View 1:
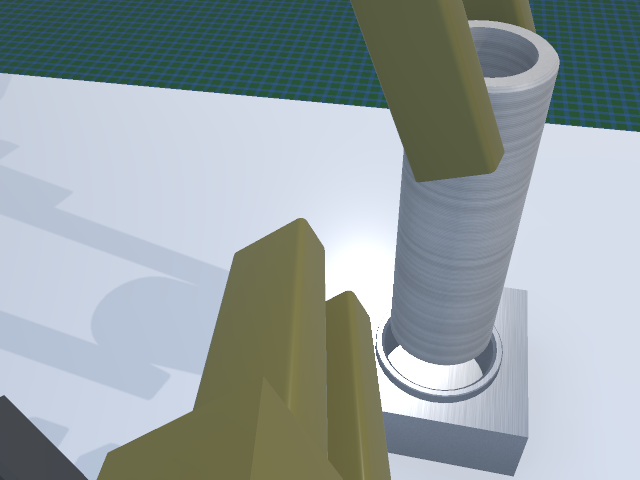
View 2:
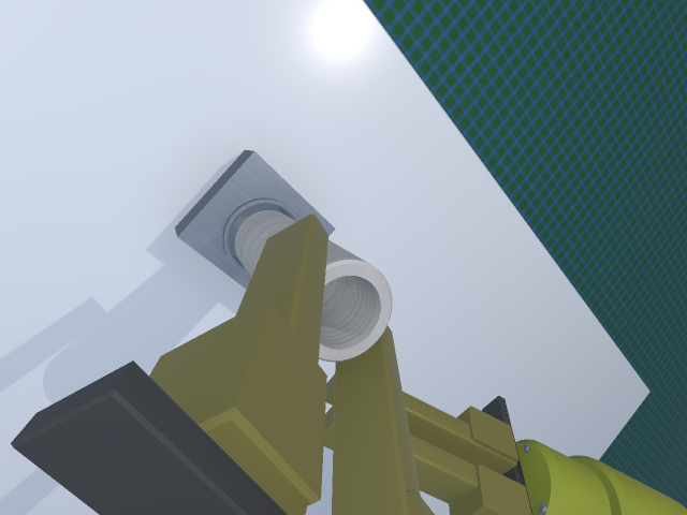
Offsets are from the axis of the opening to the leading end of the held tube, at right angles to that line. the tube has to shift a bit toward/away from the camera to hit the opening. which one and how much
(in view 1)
toward, 1.0 mm
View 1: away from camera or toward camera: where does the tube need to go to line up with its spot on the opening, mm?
toward camera, 1.0 mm
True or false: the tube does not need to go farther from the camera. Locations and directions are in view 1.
True
